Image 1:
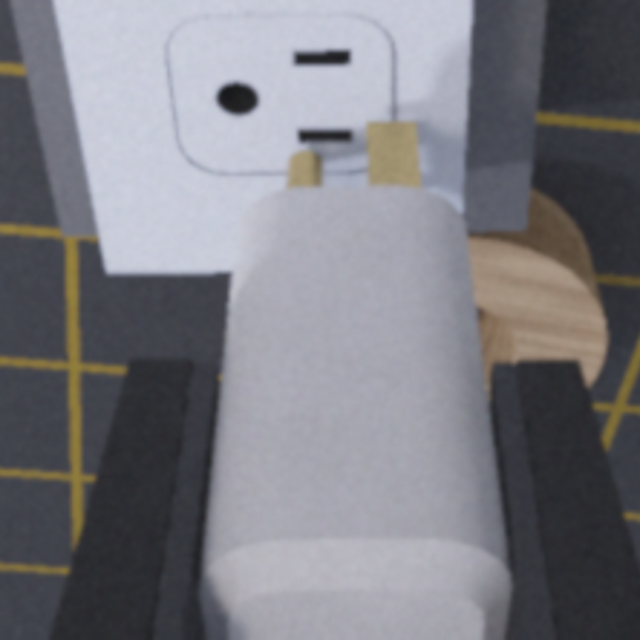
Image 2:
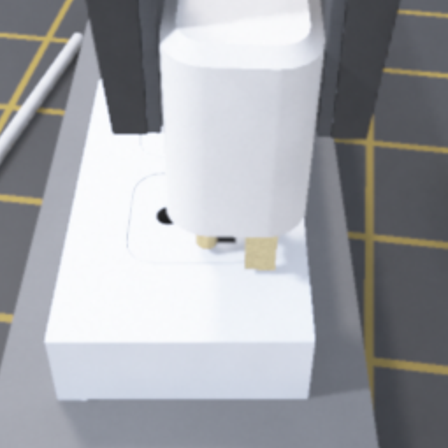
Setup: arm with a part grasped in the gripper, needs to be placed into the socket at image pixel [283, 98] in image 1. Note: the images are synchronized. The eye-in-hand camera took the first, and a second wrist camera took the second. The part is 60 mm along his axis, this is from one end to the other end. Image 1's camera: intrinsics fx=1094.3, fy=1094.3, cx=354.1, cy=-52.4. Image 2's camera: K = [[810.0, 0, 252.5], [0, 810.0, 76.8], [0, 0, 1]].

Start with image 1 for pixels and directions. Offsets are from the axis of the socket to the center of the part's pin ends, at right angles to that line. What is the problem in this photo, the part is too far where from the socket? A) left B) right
B
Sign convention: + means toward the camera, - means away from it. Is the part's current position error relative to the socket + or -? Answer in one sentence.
The error is -.
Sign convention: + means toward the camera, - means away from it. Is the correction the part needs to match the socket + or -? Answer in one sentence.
The correction is +.
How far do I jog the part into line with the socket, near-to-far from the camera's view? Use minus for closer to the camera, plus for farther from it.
-8.5 mm
